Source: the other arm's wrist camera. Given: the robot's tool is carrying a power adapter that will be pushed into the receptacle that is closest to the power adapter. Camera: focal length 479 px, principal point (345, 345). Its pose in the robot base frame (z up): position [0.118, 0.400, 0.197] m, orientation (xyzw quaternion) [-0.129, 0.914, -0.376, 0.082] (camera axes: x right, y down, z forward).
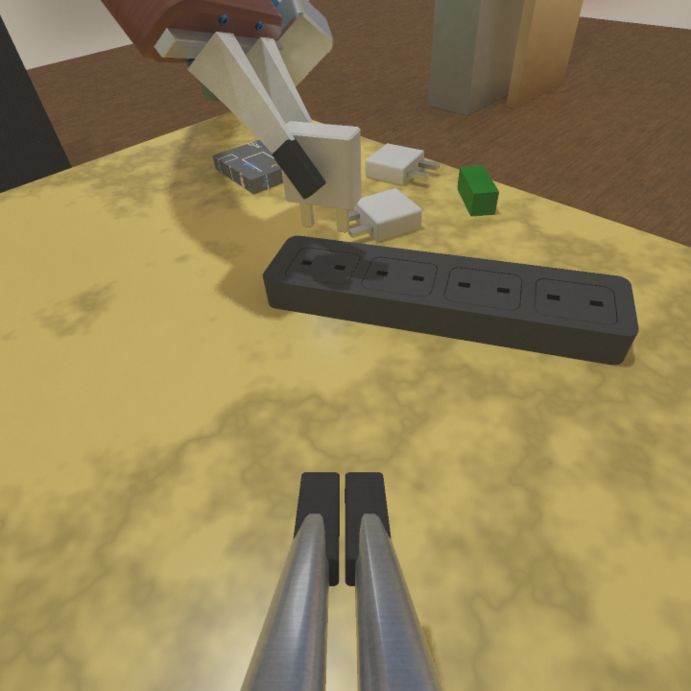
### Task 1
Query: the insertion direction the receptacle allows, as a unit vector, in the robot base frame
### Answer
[0.00, 0.00, -1.00]
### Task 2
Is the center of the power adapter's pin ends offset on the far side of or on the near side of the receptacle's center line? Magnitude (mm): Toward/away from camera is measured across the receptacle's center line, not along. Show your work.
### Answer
Tip at (325, 228), receptacle at (323, 265)
Gap along the axis ≈ 27.2 mm
Pushed straight in, it lands at (329, 266)
Its miss has a component of 2.2 px to the near side
Scale that way ≈ 0.93 px/mm
Offset = 2.2 / 0.93 = 2.4 mm
So: Near side, 2.4 mm
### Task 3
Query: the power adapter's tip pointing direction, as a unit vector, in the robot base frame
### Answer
[0.00, 0.04, -1.00]
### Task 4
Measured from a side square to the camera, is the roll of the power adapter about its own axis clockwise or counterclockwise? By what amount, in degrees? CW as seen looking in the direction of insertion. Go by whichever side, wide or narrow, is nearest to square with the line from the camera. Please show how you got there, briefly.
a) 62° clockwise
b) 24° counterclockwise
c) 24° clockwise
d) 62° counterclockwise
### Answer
Across its tip, its midline runs from (303, 225) to (348, 231)
Square to the camera, that would run from (301, 230) to (349, 226)
So it's rolled about 24° clockwise
So: c
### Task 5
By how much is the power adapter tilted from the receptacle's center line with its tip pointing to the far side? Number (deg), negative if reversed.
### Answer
-2
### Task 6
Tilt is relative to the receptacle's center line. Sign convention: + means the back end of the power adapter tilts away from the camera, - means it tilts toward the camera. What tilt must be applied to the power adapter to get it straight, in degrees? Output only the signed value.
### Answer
-2
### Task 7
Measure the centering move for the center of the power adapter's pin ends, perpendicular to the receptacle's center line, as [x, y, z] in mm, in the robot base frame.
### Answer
[4.3, -0.8, 0.0]
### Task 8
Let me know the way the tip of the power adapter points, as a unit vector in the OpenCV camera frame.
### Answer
[0.04, 0.73, 0.68]
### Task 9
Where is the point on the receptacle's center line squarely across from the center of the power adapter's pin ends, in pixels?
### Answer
(319, 226)
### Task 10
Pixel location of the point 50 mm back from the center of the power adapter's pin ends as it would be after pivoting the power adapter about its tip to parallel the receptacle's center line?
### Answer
(317, 142)
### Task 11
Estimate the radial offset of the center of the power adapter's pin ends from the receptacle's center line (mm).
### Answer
4.4 mm
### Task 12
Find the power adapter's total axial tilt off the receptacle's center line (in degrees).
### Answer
2°
